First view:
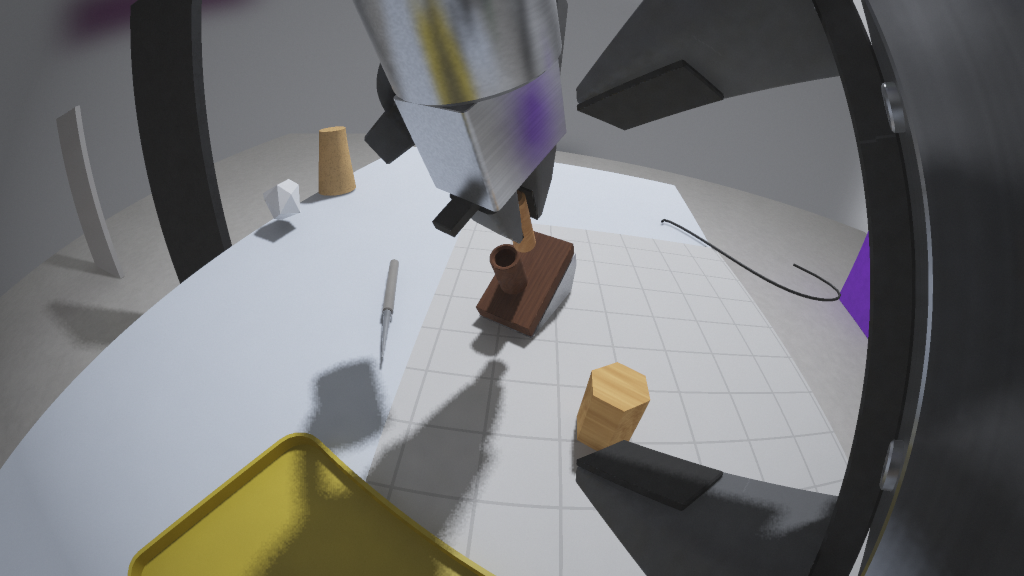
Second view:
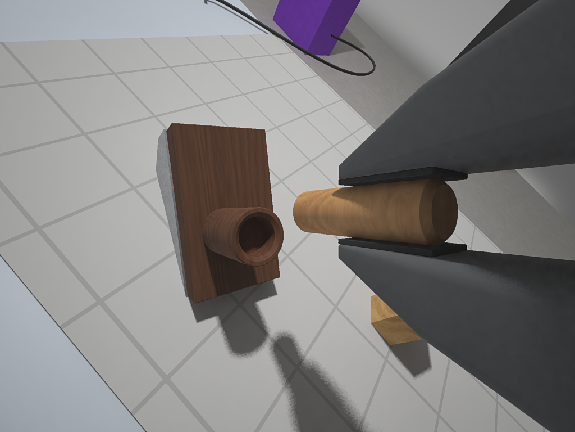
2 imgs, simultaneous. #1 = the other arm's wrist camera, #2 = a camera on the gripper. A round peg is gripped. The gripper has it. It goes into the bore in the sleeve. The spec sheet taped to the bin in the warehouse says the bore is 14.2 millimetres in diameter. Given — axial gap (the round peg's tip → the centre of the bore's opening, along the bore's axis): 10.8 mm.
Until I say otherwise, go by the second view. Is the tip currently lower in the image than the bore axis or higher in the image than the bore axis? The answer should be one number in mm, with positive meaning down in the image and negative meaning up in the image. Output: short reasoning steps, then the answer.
Tip at (307, 211), bore at (259, 236)
Gap along the axis ≈ 10.8 mm
Pushed straight in, it lands at (289, 211)
Its miss has a component of 27.2 px up in the image
Scale that way ≈ 2.78 px/mm
Offset = 27.2 / 2.78 = 9.8 mm
So: -9.8
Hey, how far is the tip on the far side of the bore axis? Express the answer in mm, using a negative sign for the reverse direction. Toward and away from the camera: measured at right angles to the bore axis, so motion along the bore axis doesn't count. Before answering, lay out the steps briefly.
The second view: tip at (307, 211), bore at (259, 236)
The first view: tip at (525, 244), bore at (504, 256)
Let g be the gap along the axis, d the offset away from the second view's camera, and s the offset downward in the second view
s ≈ -9.8 mm
In the second view it looks 14.3 mm out along the axis: 0.47 g + 0.88 d + 0.1 s = 14.3
In the first view it looks 2.6 mm out along the axis: 0.58 g - 0.68 d - 0.44 s = 2.6
Solving: g = 10.7 mm, d = 11.6 mm
So: 11.6
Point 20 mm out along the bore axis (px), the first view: (498, 238)
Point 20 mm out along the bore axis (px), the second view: (292, 242)
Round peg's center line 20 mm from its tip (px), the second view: (351, 211)
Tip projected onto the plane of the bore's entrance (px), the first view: (527, 254)
